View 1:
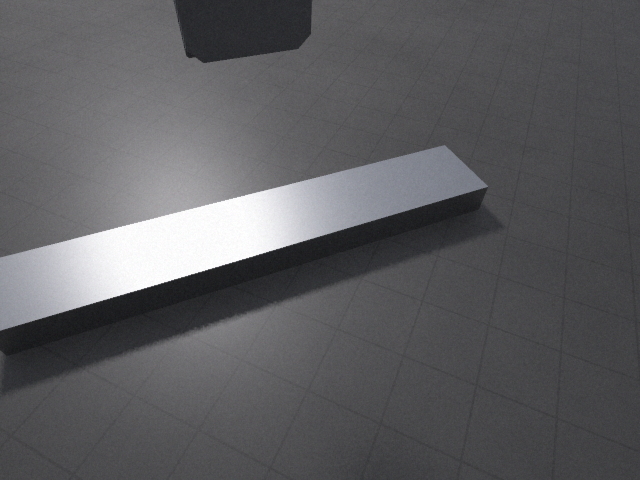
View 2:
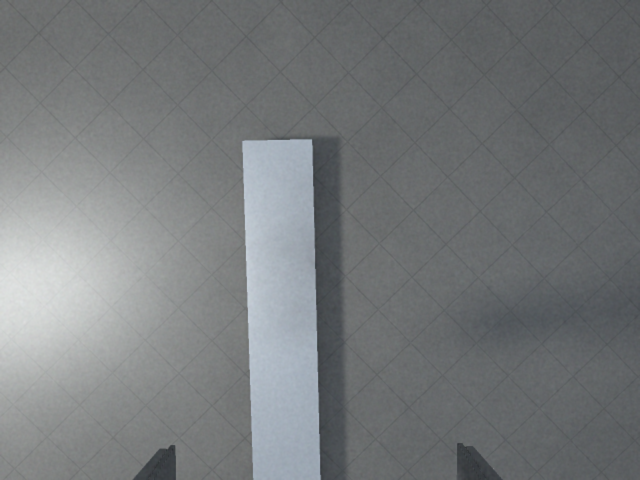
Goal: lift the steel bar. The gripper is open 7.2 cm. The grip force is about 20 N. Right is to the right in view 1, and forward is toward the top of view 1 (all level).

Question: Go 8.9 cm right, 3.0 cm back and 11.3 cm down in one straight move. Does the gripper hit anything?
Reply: Yes
